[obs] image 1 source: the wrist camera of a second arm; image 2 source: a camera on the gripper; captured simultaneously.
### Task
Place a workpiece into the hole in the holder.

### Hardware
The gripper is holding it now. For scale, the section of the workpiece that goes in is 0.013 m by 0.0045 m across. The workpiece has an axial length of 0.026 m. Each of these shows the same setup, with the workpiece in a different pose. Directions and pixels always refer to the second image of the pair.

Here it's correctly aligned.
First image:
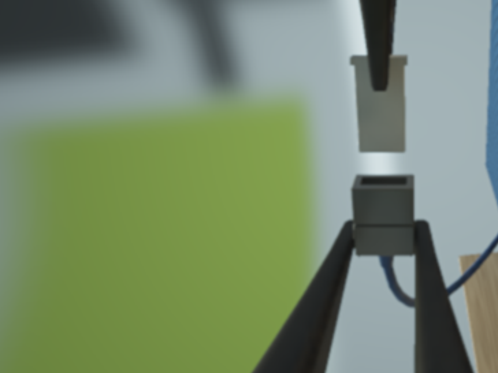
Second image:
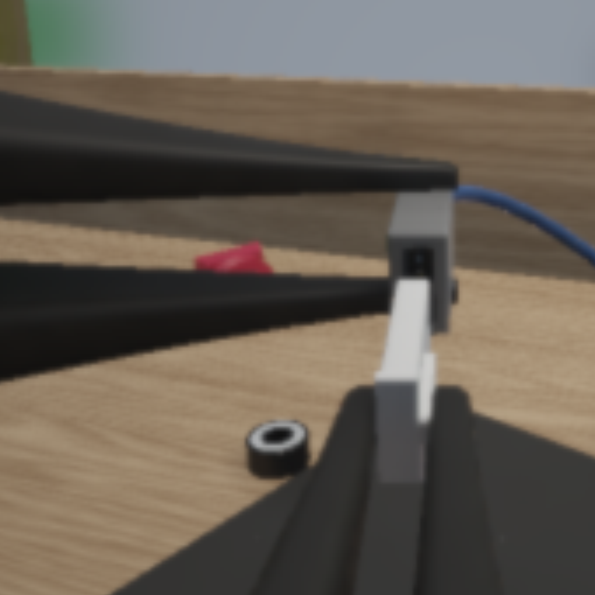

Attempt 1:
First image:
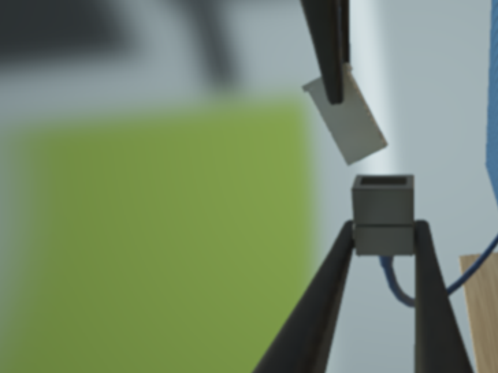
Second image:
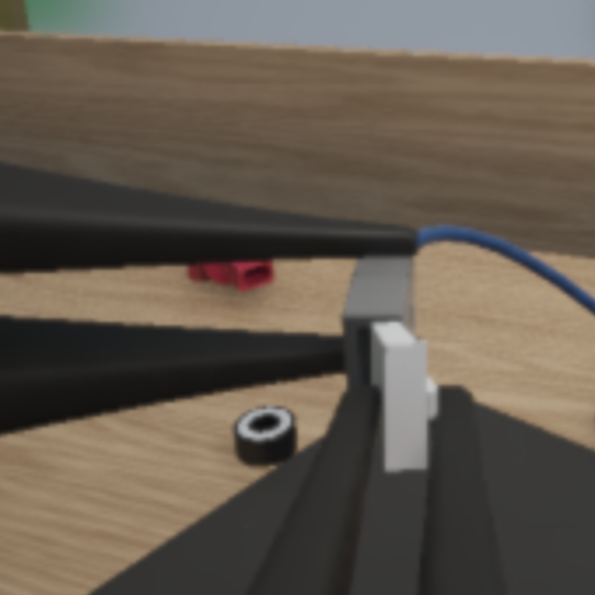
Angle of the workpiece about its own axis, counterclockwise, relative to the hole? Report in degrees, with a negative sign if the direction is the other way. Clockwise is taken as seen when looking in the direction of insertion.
-3

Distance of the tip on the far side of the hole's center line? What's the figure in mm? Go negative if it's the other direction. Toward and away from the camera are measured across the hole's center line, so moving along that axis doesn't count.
-4.9
